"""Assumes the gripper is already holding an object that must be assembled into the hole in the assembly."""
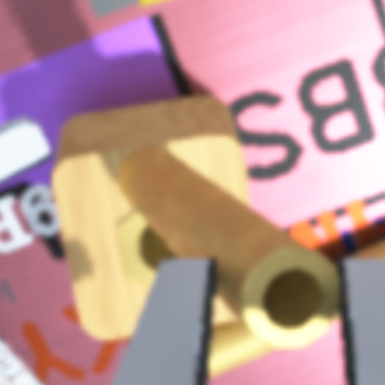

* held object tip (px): [149, 177]
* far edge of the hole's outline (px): [173, 274]
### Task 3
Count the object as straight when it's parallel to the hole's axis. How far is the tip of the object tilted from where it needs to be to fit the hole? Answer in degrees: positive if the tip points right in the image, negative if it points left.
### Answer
-11°
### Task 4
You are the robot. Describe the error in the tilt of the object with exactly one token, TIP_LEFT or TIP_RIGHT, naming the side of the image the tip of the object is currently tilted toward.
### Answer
TIP_LEFT
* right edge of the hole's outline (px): [203, 242]
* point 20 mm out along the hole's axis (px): [174, 285]
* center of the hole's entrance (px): [170, 245]
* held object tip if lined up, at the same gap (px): [171, 251]
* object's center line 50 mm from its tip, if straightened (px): [157, 282]
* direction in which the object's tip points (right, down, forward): [-0.32, -0.21, 0.92]
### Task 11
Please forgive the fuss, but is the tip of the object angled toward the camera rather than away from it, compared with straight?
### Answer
No
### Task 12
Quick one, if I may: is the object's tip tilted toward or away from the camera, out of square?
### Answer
Away
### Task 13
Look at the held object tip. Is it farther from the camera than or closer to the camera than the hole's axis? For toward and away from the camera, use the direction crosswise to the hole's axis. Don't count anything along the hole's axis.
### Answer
closer
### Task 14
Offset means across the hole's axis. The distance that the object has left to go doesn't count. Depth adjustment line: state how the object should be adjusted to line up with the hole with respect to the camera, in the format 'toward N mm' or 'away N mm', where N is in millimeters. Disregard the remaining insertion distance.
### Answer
away 18.3 mm
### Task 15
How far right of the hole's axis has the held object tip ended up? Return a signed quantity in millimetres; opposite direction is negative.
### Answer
-3.3
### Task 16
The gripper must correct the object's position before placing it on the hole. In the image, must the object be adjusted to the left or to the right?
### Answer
To the right
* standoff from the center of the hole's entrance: 3.1 mm
